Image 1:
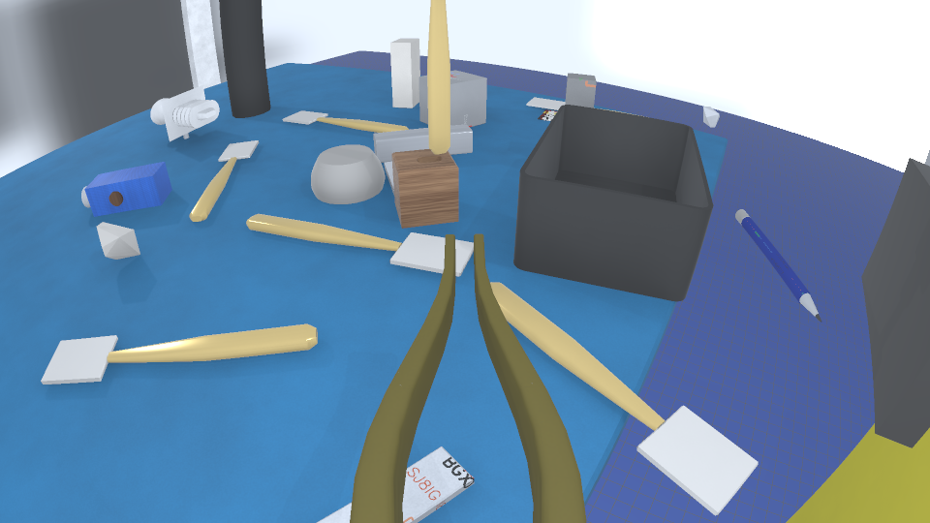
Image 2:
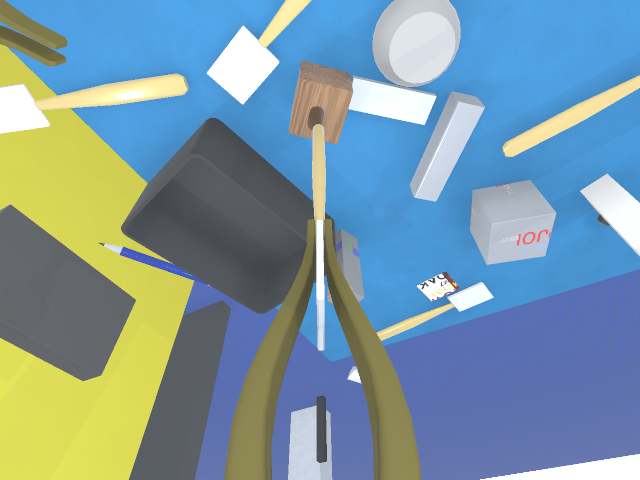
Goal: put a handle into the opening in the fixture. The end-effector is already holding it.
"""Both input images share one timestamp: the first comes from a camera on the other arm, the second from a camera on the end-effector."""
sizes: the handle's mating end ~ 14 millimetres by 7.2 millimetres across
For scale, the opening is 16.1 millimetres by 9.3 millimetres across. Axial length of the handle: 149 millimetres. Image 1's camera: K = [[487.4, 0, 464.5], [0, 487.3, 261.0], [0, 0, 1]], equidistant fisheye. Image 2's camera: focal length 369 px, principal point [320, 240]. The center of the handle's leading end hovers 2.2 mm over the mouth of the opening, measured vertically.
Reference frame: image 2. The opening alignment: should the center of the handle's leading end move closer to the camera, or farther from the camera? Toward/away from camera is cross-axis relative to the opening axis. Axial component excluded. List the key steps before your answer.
Image 2: leading end at [318, 131], opening at [315, 118]
Image 1: leading end at [439, 152], opening at [429, 159]
Let g be the gap along the axis, d the offset away from image 2's camera, and s the offset to the right in image 2
s ≈ 1.8 mm
In image 2 it looks 8.0 mm out along the axis: 0.4 g + 0.92 d - 0.01 s = 8.0
In image 1 it looks 3.8 mm out along the axis: 0.92 g + 0.15 d + 0.35 s = 3.8
Solving: g = 2.2 mm, d = 7.8 mm
So: closer
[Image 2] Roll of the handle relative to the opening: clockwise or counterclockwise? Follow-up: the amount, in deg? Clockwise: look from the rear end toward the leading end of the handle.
14° counterclockwise
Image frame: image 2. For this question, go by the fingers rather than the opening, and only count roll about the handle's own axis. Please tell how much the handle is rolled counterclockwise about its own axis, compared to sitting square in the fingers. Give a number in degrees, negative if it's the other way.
0
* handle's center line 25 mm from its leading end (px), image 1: [439, 113]
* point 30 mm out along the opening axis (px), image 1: [428, 112]
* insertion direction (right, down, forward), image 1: [-0.01, 0.82, 0.57]
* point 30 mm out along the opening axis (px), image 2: [315, 140]
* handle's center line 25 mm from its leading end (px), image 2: [318, 150]
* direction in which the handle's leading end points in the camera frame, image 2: [-0.01, -0.66, 0.75]
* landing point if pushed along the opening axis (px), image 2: [318, 130]
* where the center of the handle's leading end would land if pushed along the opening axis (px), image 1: [440, 155]
